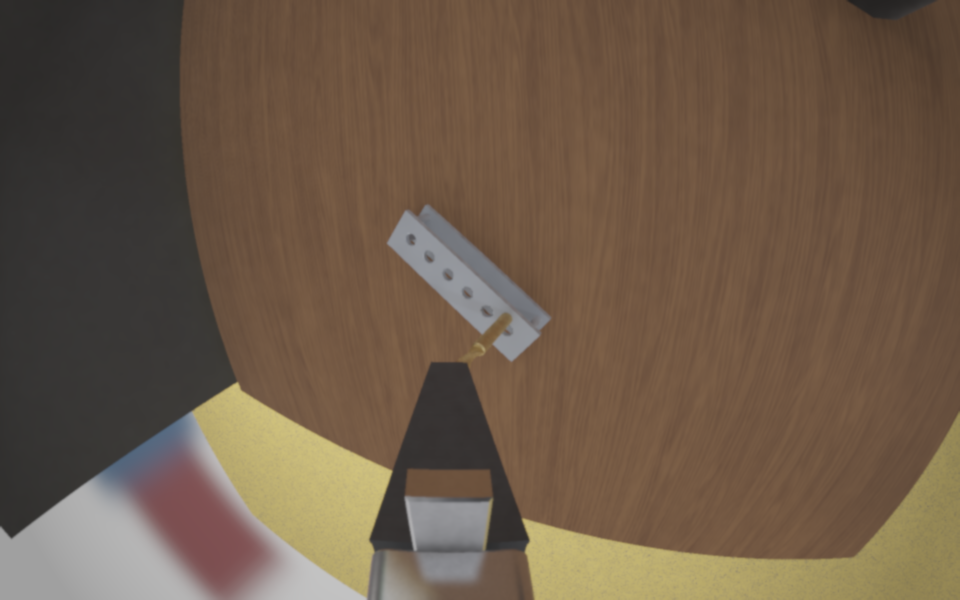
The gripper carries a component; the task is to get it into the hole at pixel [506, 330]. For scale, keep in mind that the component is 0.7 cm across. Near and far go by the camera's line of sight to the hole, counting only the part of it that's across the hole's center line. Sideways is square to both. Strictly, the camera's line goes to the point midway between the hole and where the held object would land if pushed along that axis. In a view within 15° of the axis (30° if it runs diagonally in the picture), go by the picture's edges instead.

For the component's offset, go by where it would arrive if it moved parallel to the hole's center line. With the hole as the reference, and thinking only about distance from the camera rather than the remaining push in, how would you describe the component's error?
Closer to the camera than the target
